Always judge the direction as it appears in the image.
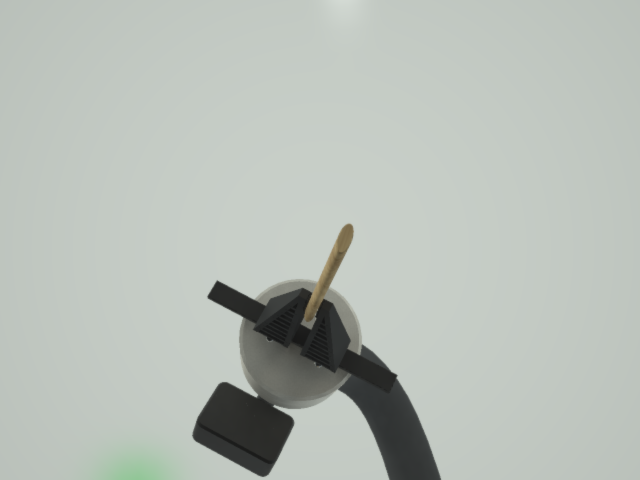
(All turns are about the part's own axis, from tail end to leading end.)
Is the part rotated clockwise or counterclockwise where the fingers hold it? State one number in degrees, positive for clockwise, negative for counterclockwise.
-8

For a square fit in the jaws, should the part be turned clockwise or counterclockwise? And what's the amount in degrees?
clockwise, 8 degrees
